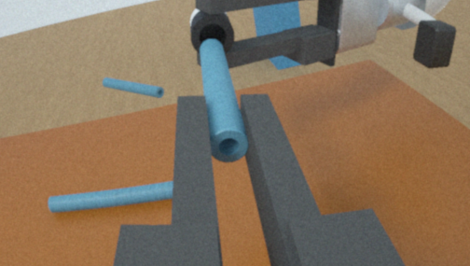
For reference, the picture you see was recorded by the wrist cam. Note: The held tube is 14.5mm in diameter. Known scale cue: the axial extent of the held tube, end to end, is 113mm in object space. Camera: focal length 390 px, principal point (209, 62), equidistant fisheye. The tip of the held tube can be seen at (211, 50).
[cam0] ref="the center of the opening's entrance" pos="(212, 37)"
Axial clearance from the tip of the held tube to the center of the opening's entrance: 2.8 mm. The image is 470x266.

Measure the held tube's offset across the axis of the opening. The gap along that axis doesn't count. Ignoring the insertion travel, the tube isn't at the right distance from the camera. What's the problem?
It's too far from the camera.
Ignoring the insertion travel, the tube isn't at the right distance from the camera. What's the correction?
Bring it closer to the camera.
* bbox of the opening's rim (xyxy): [199, 23, 226, 49]
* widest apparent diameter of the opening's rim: 27 px
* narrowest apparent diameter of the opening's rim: 26 px
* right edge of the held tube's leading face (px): (222, 47)
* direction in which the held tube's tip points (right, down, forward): [-0.05, -0.34, 0.94]
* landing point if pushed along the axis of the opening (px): (211, 48)
